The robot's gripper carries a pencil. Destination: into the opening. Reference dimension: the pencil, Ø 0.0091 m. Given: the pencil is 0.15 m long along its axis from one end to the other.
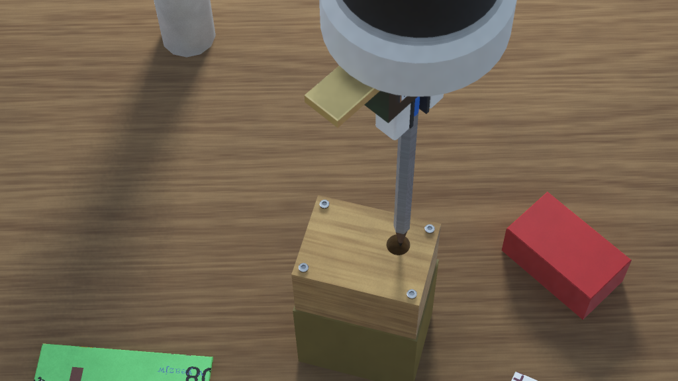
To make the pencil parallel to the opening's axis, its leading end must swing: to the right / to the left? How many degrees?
0°
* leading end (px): (400, 245)
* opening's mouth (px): (398, 244)
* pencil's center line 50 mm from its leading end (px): (403, 201)
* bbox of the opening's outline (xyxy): [386, 234, 410, 255]
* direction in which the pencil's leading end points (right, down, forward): [0.02, 0.51, 0.86]
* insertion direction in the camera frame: [0.02, 0.51, 0.86]
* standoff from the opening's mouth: 0.2 mm
